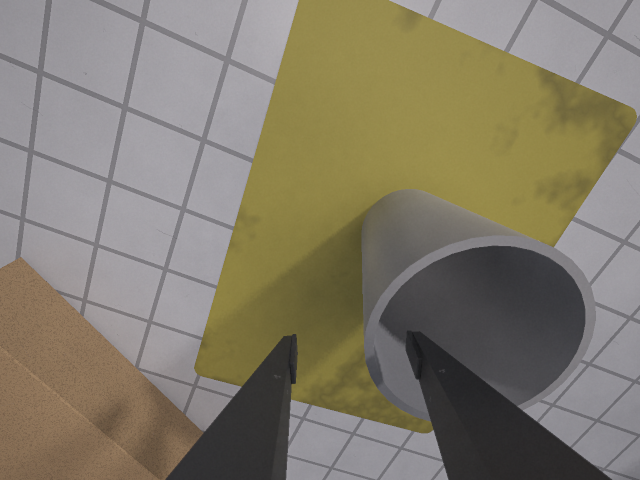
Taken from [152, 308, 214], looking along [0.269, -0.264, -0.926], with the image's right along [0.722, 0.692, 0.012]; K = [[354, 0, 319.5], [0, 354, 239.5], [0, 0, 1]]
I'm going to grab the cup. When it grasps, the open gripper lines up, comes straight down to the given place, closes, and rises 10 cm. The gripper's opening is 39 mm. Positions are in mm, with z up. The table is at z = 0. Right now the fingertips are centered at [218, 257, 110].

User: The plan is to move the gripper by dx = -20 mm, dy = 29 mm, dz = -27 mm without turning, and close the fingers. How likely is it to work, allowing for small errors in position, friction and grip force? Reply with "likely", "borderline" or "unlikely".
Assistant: unlikely

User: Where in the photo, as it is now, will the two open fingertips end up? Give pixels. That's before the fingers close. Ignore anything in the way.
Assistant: [312, 226] and [411, 223]

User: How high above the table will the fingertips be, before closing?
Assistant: 83 mm

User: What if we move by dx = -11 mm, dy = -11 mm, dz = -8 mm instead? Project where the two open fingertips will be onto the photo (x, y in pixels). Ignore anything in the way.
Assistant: [257, 329] and [359, 326]

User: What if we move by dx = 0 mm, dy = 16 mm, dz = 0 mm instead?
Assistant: [328, 315] and [441, 312]

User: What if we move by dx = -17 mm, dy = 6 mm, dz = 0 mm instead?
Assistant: [273, 305] and [388, 301]

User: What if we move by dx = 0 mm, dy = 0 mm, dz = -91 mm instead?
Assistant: [304, 244] and [369, 242]
